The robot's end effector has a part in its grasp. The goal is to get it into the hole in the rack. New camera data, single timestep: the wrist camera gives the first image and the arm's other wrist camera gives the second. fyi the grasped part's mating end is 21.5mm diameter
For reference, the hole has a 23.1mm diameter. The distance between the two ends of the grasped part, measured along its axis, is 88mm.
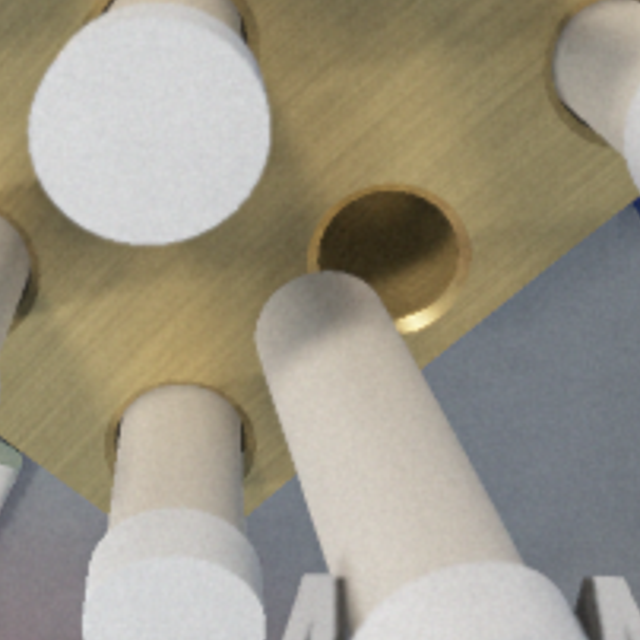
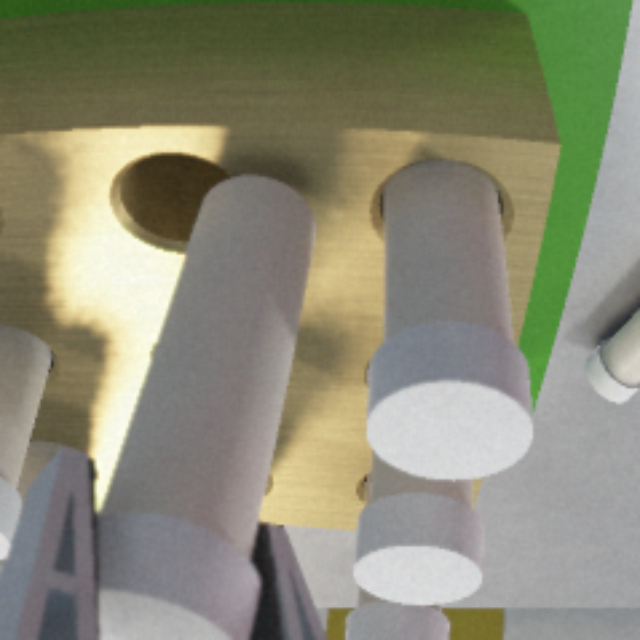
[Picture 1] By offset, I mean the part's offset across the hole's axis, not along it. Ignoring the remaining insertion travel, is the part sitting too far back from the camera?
Yes.

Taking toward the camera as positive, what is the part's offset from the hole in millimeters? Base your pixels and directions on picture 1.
-7 mm

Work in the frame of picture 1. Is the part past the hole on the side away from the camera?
Yes

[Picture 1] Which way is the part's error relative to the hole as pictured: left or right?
Left

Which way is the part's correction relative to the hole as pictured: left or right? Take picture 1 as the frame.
Right

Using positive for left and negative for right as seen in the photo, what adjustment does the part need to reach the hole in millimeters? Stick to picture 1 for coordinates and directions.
-14 mm

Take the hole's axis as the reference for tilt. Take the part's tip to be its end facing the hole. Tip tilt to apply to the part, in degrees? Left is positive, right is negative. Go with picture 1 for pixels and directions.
-6°

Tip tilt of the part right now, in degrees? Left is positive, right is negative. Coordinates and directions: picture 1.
+6°

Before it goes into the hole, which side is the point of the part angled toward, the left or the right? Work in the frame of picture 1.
It's angled toward the left.

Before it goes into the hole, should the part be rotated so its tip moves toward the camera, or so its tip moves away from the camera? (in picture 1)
It should be rotated so its tip moves away from the camera.

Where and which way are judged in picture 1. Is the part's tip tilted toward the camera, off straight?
Yes.

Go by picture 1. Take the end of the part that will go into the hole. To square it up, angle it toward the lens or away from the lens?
Away from the lens
